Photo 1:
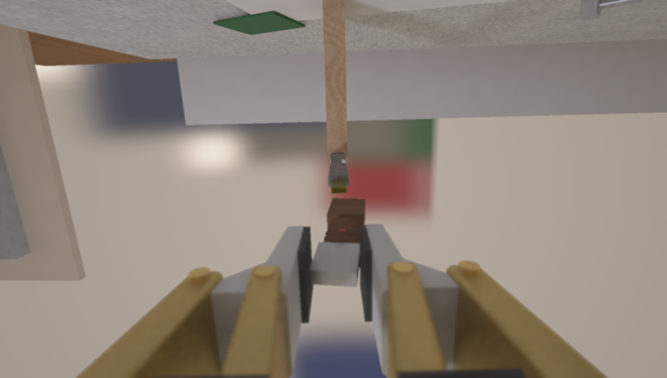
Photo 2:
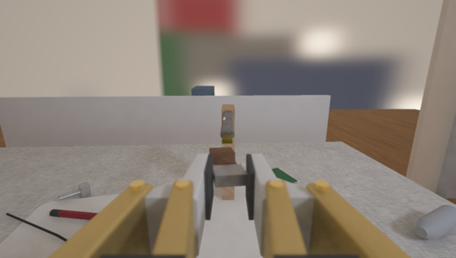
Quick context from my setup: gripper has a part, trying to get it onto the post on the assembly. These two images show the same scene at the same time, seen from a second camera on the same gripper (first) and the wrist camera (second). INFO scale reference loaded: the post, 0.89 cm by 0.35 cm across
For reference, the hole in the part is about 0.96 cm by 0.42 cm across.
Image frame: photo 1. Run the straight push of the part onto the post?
No. Swing the part's back end 8° to the right and 7° nearer to the camera, pivoting on its leading end. Shift the part 4 mm to the left and 1 mm nearer to the camera. Then push it straight on.
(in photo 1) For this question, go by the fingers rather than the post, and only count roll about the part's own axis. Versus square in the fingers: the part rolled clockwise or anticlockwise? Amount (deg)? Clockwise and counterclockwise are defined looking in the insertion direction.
anticlockwise, 1°
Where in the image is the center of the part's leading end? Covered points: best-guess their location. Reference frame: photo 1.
[348, 208]
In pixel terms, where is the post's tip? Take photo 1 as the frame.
[339, 190]
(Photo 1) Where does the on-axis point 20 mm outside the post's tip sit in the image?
[339, 201]
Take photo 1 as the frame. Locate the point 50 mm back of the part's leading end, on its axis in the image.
[333, 275]
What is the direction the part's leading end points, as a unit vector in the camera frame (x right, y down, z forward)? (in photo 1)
[0.14, -0.36, 0.92]
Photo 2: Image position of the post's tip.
[227, 142]
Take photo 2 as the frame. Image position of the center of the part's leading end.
[220, 154]
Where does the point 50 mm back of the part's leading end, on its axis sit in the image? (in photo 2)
[231, 179]
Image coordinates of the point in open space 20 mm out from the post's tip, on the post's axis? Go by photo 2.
[226, 150]
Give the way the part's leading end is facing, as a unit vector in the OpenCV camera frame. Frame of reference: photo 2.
[-0.14, -0.10, 0.98]
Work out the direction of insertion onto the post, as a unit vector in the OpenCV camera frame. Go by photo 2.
[0.00, -0.24, 0.97]
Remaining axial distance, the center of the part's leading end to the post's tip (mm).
29 mm
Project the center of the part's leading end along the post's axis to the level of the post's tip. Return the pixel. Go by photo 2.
[221, 141]
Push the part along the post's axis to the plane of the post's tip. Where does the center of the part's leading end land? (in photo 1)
[346, 191]
